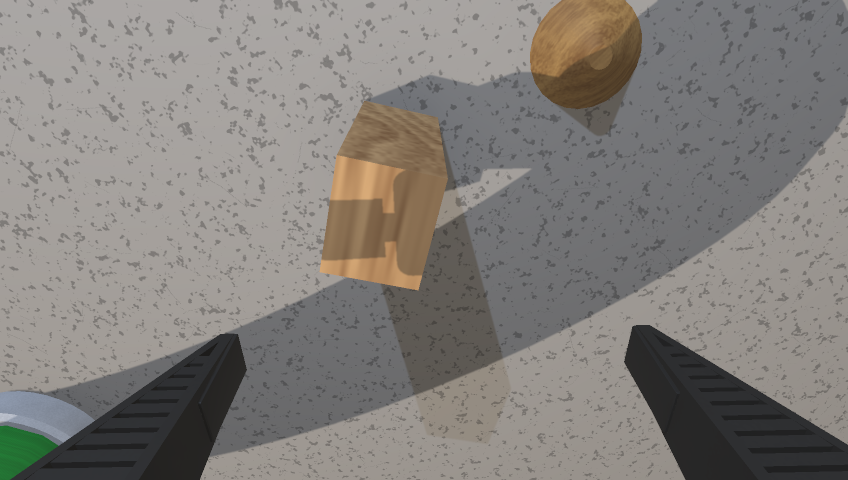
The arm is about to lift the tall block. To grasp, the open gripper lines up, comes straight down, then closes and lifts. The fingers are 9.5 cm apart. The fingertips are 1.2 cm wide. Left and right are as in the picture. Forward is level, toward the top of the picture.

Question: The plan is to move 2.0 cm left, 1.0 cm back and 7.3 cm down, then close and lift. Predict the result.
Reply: It's held firmly, and lifts cleanly.
